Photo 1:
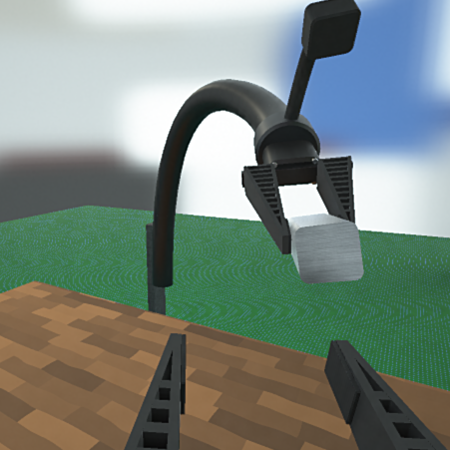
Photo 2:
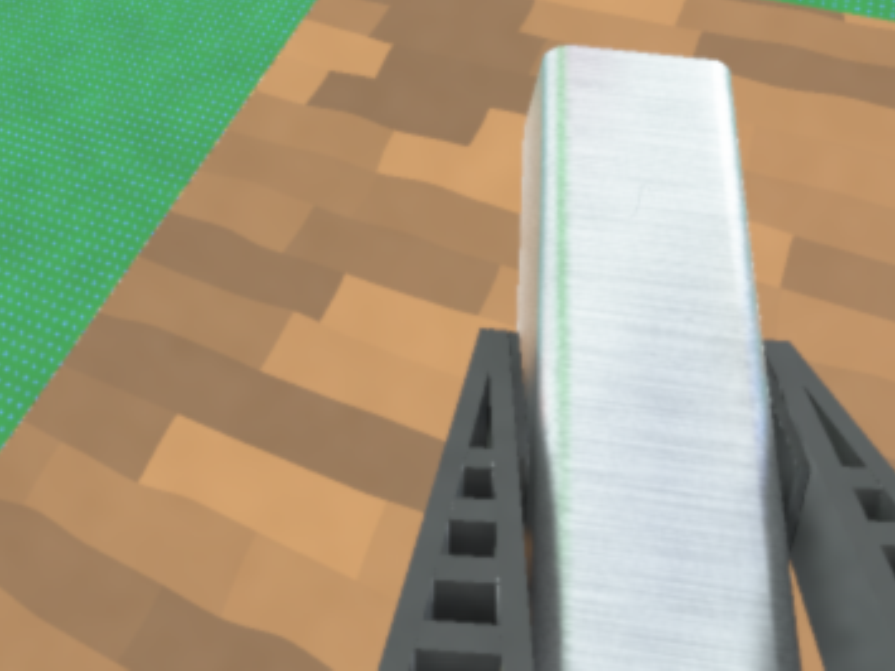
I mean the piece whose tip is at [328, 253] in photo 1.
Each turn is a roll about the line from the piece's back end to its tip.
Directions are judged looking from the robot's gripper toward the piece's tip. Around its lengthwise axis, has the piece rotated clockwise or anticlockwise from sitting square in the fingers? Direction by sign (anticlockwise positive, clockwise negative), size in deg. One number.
-4

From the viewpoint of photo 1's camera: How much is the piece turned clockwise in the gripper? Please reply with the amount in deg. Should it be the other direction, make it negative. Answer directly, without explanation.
-4

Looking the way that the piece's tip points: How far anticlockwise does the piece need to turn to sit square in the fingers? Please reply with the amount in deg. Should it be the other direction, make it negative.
4

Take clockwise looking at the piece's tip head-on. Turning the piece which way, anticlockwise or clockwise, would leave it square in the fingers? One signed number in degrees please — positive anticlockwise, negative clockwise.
-4
